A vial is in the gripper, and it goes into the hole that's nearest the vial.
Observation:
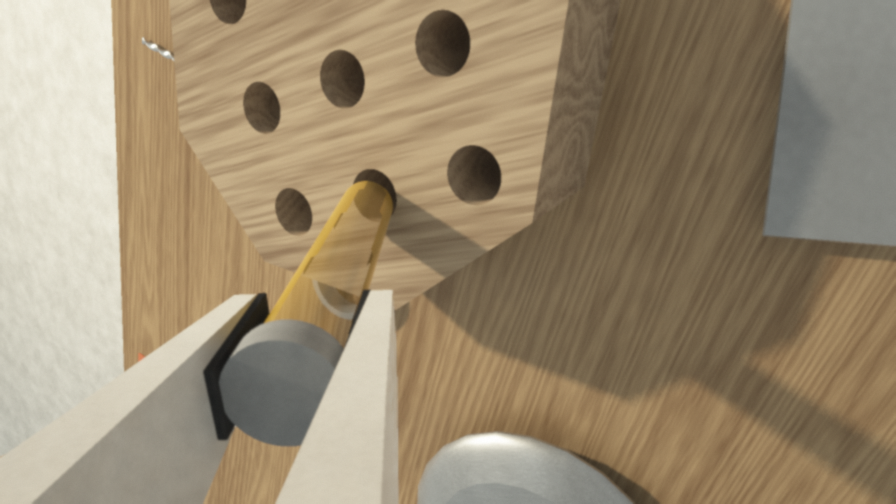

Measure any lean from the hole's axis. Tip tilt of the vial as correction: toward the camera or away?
As correction, the tip should be tilted 27° toward the camera.
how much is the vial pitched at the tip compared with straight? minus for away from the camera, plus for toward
-27°
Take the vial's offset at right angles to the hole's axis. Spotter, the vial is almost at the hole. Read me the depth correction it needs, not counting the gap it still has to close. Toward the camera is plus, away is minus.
+1 mm
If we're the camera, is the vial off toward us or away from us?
away from us
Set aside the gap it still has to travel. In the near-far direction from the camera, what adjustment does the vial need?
Move it nearer the camera.
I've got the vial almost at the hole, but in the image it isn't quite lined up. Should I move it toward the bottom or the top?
top
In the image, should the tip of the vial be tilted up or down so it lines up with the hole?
down
